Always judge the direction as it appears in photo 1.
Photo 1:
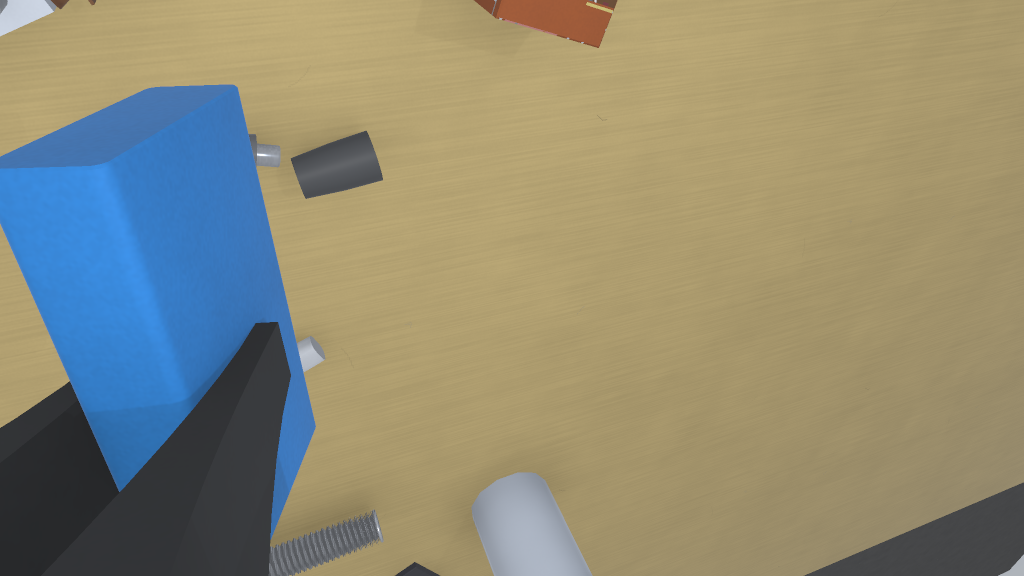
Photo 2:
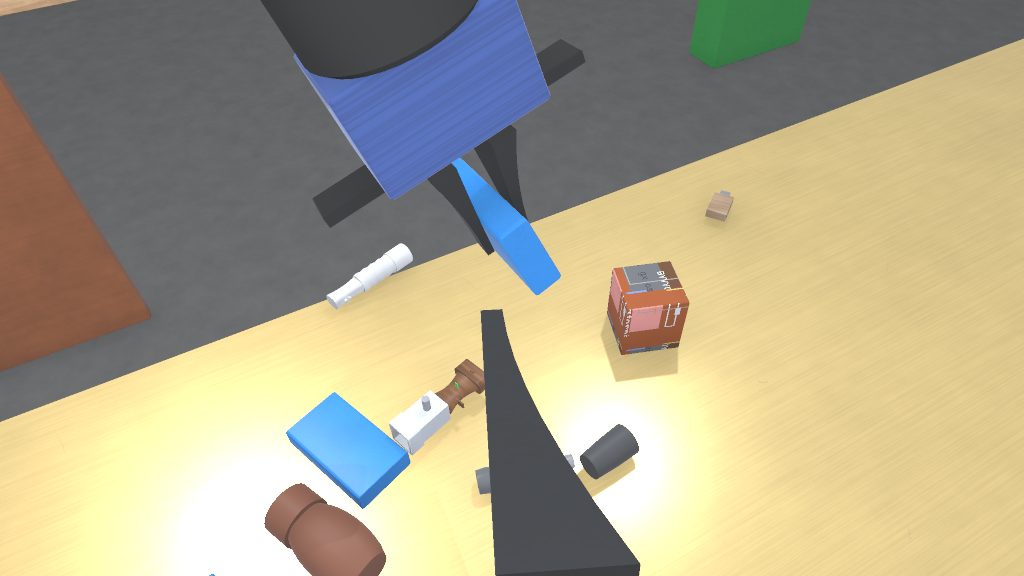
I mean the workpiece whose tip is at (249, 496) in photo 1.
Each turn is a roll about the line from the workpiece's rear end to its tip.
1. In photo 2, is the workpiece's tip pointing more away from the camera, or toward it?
toward
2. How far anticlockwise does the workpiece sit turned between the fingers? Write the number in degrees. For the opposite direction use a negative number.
-4.7
